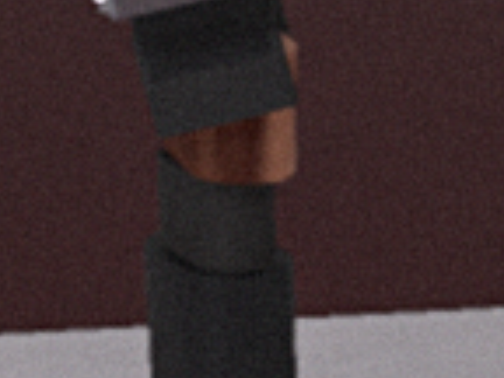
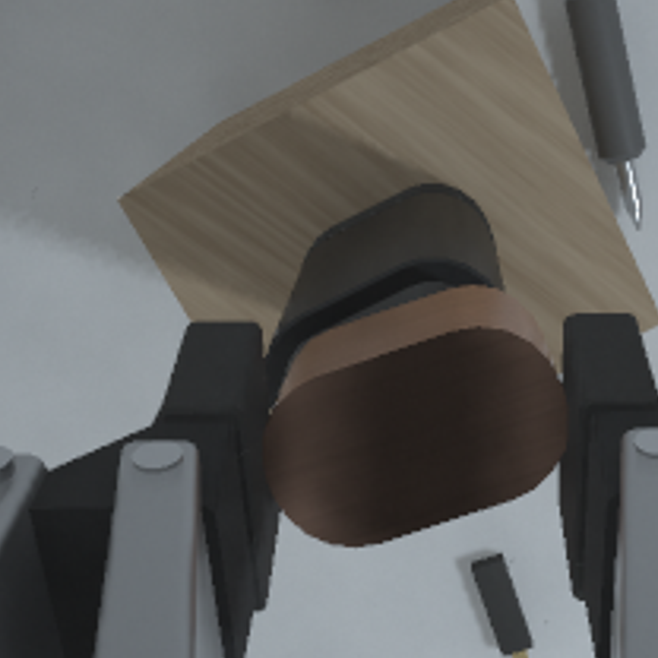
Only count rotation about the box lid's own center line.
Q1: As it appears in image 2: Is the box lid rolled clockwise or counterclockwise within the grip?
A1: counterclockwise
